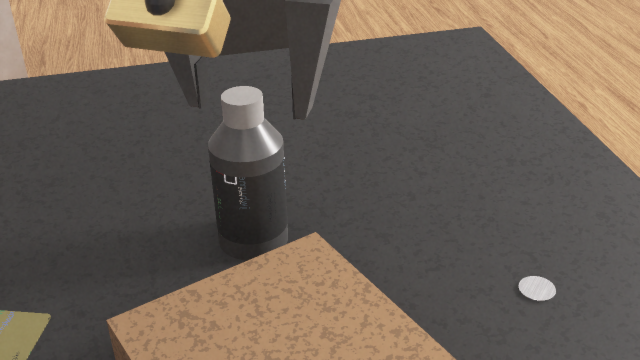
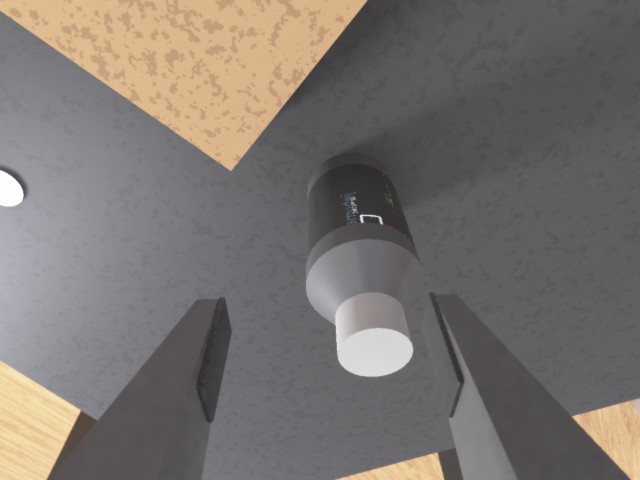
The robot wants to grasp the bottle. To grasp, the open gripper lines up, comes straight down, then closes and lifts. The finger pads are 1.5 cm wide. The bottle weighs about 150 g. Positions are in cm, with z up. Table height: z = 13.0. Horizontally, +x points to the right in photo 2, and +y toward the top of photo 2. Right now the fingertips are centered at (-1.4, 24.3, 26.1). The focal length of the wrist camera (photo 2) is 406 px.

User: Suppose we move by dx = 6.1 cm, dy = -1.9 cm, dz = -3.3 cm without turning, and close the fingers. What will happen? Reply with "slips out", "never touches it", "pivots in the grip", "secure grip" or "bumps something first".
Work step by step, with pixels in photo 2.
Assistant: Open fingertips: (401, 284) and (549, 282)
Their height above the table: 9.8 cm
Way in: a finger hits the bottle at (409, 344).
Answer: bumps something first
